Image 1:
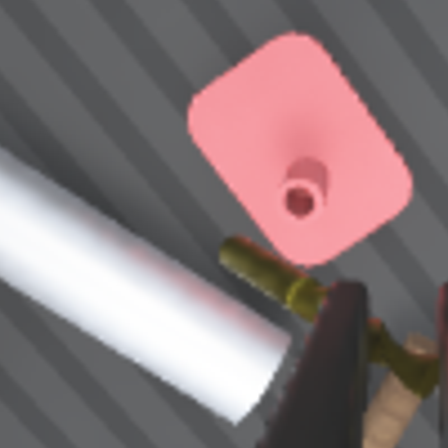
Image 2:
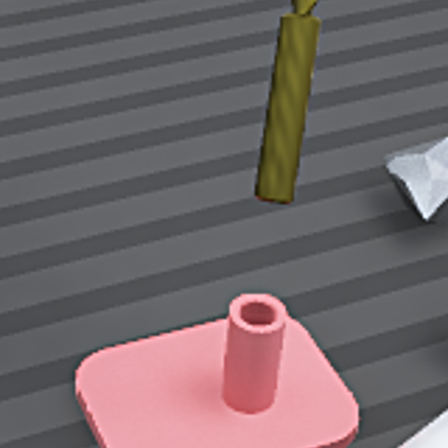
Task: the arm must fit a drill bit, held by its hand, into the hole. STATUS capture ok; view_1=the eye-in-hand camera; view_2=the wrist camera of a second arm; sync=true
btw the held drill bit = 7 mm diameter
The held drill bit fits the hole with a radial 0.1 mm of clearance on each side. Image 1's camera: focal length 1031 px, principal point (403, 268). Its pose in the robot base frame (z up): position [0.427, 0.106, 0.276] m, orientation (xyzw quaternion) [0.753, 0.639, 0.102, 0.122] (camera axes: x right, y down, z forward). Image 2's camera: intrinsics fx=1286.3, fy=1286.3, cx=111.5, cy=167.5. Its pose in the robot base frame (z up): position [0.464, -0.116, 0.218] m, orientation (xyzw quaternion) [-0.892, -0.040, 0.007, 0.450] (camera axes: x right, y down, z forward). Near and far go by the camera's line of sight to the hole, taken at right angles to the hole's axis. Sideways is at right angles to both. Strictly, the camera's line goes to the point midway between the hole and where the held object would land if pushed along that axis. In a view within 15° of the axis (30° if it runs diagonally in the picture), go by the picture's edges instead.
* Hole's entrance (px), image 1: (298, 202)
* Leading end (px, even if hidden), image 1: (234, 251)
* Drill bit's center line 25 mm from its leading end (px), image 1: (288, 285)
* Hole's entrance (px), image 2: (258, 312)
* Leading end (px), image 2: (273, 201)
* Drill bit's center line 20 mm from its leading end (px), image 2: (290, 87)
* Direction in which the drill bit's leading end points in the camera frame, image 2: [-0.14, 0.99, 0.09]
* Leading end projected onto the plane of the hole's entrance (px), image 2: (255, 346)
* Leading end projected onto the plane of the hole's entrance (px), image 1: (258, 205)
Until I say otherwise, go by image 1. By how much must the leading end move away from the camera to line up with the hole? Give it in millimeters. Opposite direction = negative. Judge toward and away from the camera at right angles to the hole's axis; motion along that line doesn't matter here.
-4.8
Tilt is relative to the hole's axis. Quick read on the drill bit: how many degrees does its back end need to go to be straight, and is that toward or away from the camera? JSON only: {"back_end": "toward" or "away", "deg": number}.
{"back_end": "away", "deg": 15}
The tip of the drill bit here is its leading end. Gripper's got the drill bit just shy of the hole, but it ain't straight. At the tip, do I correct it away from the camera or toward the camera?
Toward
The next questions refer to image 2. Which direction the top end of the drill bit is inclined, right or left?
It is inclined to the right.
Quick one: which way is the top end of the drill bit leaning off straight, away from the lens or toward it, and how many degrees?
Away from the lens, 32°
